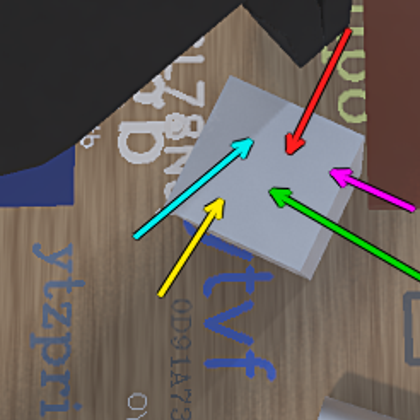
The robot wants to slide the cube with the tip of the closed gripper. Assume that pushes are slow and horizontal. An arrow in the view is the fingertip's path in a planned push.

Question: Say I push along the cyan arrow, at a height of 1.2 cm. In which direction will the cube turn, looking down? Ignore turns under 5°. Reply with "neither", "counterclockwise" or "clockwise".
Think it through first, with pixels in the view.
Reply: The push goes from (136, 236) to (249, 142).
In the view, it goes mostly right.
The center of mass is at (274, 188). Projected to the push's height, it's at (278, 194).
The push's line passes above the center of mass.
Pushing right, above the center of mass, turns it clockwise.
Answer: clockwise
